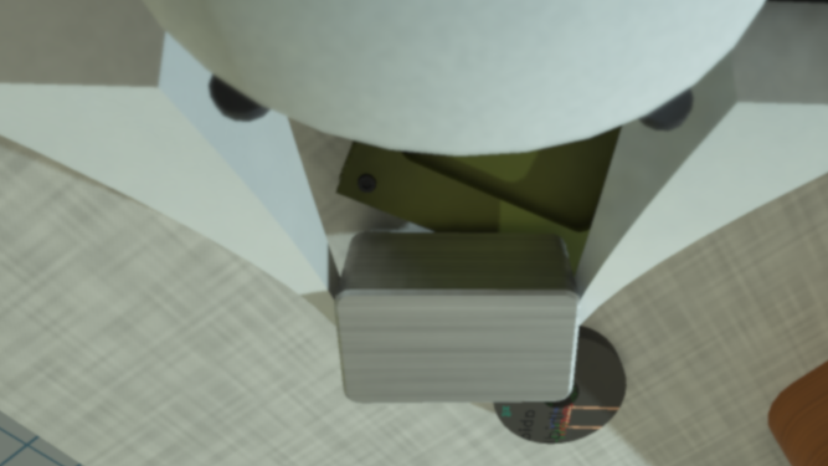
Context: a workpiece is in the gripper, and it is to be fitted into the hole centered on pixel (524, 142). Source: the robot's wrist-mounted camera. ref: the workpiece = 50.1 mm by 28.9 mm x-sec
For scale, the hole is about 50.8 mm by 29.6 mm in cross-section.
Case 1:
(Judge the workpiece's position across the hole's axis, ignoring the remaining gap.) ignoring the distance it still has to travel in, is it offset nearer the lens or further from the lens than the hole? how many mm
further from the lens, 29.7 mm
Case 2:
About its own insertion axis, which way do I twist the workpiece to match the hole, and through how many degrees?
Clockwise, through 25 degrees.
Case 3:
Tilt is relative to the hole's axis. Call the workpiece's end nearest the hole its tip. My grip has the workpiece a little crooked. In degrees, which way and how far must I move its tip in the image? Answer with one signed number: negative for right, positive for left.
3°
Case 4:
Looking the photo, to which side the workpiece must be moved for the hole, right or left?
Right
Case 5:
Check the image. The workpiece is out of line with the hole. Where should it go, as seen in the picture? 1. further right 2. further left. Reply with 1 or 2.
1
